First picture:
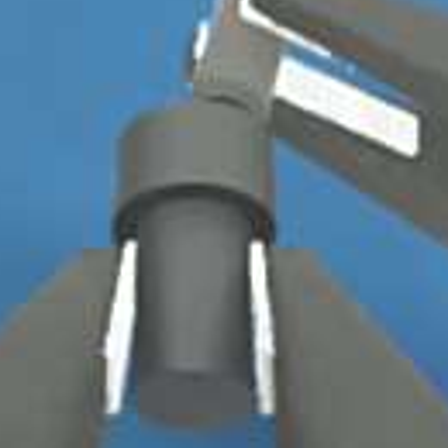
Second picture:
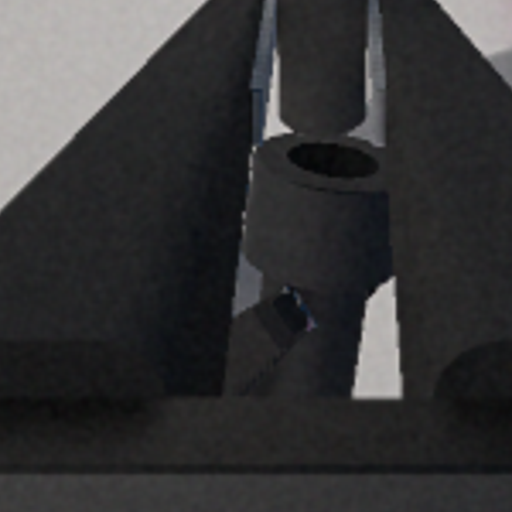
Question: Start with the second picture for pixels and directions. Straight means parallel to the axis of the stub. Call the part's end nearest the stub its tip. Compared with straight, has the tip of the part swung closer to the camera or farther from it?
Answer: farther

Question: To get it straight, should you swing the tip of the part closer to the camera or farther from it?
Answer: closer

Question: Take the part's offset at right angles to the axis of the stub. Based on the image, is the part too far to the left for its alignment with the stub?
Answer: No

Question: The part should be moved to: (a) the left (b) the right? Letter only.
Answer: a

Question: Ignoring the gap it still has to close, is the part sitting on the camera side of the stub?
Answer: No

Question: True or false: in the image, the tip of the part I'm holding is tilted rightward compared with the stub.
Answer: True

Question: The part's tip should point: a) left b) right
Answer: a

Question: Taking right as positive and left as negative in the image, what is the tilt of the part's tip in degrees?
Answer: 8°
